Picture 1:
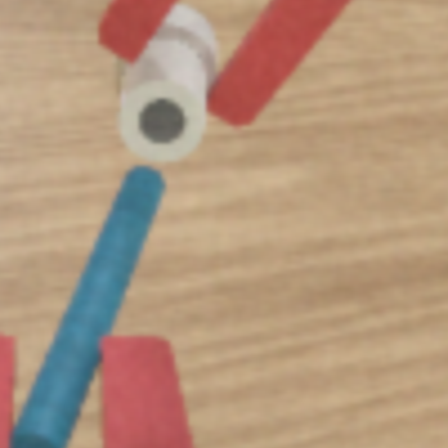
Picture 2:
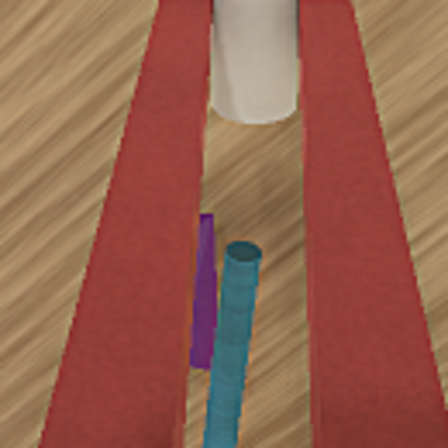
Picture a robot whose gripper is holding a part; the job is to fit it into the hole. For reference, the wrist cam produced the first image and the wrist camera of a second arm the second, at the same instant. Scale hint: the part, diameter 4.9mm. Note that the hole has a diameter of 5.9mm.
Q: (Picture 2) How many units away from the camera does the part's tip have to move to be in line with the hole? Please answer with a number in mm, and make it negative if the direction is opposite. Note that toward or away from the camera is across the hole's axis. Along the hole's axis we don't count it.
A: -0.8
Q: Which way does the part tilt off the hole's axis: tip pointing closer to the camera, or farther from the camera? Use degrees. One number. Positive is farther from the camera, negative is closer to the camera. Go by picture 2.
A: -3
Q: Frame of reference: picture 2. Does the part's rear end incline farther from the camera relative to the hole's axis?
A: yes
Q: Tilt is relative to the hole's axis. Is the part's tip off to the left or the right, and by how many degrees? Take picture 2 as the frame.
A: The right, 6°
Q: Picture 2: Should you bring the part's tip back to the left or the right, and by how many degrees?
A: The left, 6°
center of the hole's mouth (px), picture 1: (161, 121)
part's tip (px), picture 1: (143, 185)
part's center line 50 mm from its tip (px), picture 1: (63, 381)
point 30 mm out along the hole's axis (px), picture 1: (155, 212)
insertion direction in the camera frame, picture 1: [0.10, -0.45, 0.89]
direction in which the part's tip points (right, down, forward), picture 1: [0.21, -0.44, 0.87]
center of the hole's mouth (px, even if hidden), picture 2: (254, 104)
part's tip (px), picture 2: (243, 251)
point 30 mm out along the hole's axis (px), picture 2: (252, 304)
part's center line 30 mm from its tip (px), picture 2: (222, 424)
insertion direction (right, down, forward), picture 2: [0.01, -0.93, -0.38]
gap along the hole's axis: 22.2 mm
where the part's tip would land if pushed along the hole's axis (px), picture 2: (244, 102)
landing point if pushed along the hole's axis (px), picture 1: (149, 121)
